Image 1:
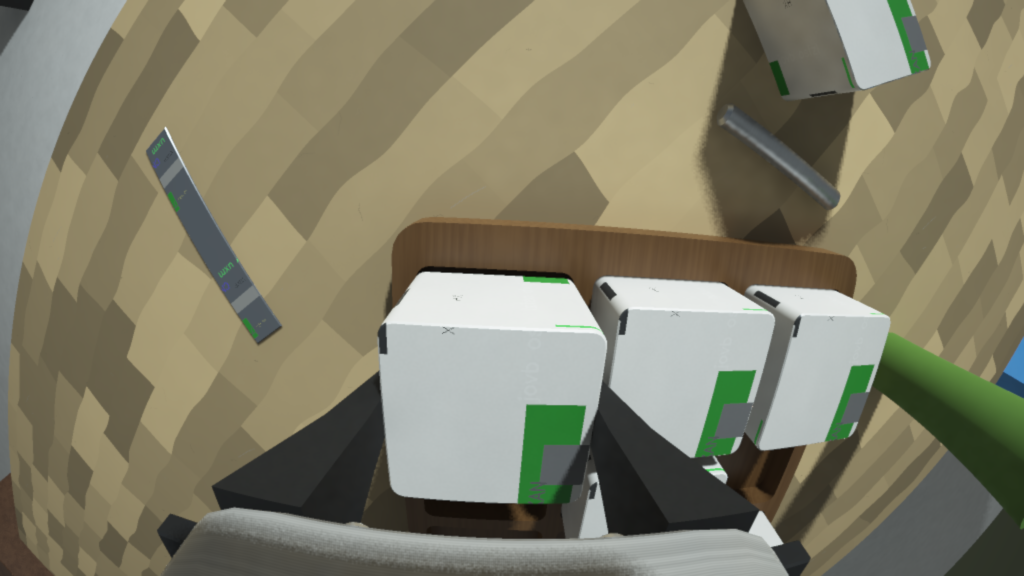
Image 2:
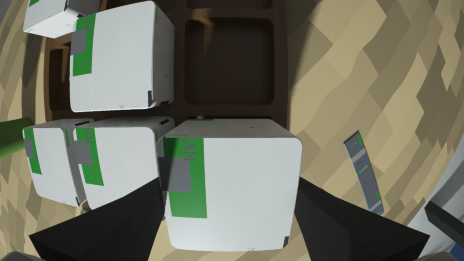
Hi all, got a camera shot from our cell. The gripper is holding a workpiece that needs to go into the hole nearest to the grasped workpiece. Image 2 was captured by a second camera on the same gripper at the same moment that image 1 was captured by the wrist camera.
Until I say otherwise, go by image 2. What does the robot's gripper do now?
It's lined up and straight, so slide it straight in.
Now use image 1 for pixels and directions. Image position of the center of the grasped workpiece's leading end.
[491, 350]
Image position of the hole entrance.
[492, 343]
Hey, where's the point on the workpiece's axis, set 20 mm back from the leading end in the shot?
[490, 375]
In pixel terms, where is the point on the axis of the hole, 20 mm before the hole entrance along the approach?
[490, 367]
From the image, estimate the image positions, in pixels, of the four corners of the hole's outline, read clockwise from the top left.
[415, 265], [575, 273], [560, 411], [418, 404]
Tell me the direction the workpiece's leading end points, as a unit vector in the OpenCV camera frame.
[-0.01, -0.27, 0.96]
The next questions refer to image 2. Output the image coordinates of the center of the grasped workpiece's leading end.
[229, 162]
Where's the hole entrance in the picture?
[229, 158]
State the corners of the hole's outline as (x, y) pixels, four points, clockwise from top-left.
[184, 115], [273, 115], [269, 195], [189, 195]
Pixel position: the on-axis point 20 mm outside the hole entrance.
[229, 170]
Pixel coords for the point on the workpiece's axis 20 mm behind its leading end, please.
[229, 175]
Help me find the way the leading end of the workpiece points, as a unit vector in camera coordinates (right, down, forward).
[0.00, -0.19, 0.98]
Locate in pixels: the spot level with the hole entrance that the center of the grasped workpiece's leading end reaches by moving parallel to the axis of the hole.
[229, 159]
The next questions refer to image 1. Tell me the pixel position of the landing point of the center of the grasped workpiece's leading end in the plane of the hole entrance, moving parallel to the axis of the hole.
[492, 342]
